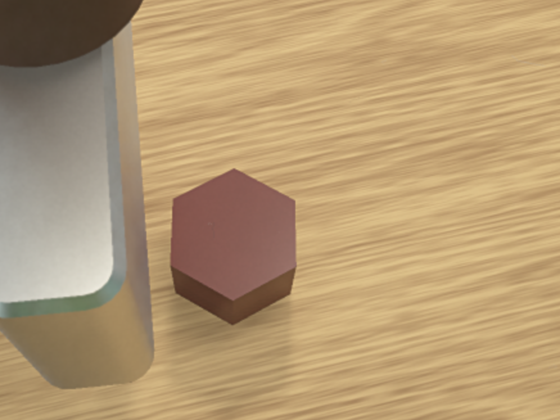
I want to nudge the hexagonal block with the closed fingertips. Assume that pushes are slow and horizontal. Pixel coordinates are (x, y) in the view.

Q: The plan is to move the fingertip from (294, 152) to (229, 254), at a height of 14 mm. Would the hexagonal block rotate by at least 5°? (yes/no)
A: no
